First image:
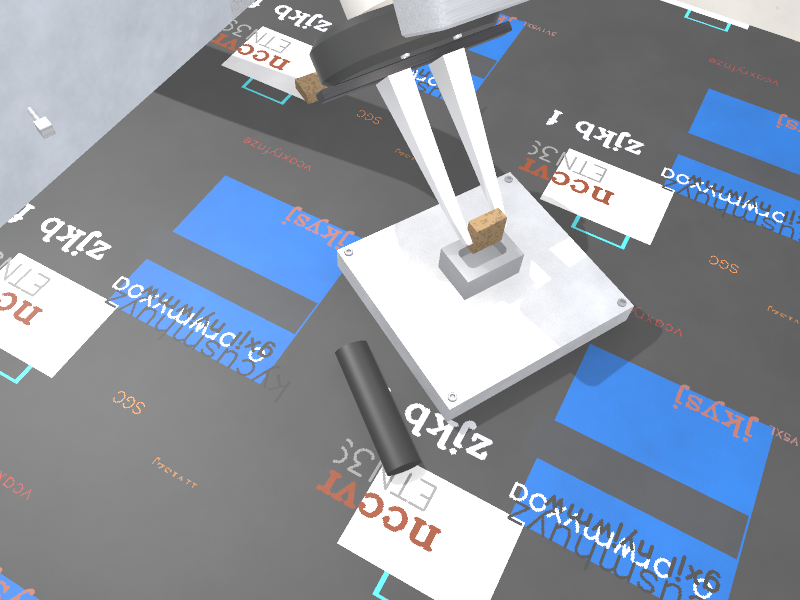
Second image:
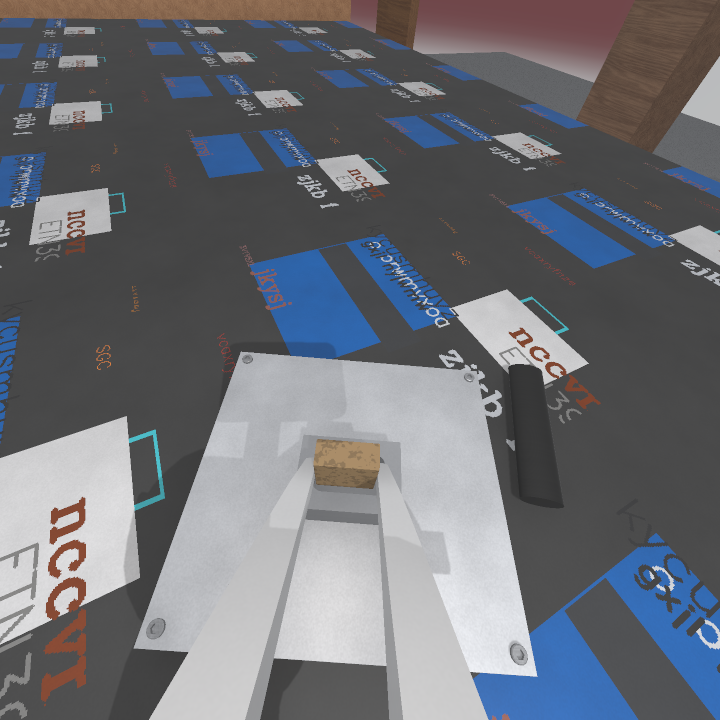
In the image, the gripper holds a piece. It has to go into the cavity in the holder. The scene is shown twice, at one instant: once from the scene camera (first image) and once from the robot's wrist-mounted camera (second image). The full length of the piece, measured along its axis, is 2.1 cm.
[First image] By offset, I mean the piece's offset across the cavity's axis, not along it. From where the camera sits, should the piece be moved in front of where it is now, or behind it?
in front
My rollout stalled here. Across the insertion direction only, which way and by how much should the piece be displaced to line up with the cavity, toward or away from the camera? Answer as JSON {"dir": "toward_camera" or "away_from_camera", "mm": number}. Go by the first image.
{"dir": "toward_camera", "mm": 3}
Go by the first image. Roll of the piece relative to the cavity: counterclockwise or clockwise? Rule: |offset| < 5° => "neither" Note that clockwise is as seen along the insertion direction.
neither
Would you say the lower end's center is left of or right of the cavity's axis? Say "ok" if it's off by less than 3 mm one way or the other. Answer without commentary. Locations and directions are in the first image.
ok
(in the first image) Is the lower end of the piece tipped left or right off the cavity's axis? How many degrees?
0°
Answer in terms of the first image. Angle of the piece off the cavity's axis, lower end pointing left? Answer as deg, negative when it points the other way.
0
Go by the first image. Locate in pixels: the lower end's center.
(483, 241)
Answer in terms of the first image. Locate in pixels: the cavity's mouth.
(482, 251)
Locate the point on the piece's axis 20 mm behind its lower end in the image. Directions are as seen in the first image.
(487, 220)
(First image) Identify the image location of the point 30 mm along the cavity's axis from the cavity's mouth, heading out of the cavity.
(489, 219)
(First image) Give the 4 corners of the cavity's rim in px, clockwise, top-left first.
(456, 251), (493, 233), (509, 251), (470, 270)
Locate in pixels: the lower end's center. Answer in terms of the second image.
(345, 474)
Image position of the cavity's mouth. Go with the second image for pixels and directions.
(349, 472)
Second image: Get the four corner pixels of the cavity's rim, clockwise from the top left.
(316, 450), (385, 456), (384, 496), (311, 490)
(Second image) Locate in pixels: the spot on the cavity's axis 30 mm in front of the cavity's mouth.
(352, 442)
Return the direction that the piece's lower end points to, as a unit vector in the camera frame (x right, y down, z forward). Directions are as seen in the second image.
[-0.06, 0.60, 0.79]
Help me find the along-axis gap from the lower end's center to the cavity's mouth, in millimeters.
5 mm
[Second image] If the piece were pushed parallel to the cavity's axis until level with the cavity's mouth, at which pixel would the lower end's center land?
(345, 479)
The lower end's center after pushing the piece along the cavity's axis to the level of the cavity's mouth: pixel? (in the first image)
(481, 247)
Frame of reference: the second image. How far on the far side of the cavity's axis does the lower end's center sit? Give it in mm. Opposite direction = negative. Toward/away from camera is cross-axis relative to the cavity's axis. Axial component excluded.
-3
